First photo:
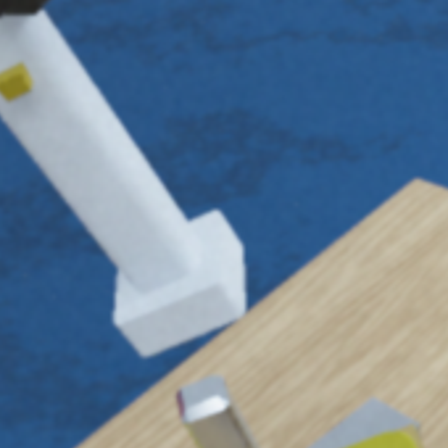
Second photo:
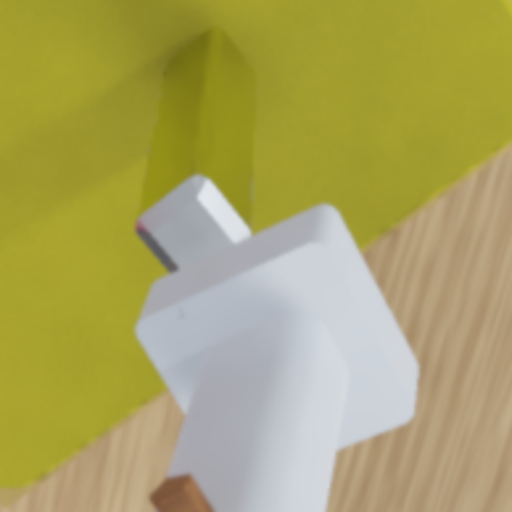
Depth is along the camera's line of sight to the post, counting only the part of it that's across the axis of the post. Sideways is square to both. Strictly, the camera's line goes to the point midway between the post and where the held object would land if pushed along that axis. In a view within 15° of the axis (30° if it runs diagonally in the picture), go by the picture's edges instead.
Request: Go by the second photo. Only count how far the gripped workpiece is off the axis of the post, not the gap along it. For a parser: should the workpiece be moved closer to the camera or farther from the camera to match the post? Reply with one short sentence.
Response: It should be moved farther from the camera.
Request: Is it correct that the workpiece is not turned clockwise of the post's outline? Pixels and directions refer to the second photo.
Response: No
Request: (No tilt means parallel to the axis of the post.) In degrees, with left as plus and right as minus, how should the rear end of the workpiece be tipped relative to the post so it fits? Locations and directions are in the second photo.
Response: -6°
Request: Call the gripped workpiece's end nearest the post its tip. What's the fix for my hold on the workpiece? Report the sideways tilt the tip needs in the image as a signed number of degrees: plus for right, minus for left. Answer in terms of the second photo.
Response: -6°
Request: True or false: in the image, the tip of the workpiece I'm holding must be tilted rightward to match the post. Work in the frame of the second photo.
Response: False
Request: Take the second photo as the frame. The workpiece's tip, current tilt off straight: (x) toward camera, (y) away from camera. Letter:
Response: x
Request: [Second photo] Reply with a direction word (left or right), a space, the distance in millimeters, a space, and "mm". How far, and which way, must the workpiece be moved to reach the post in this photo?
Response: left 9.9 mm
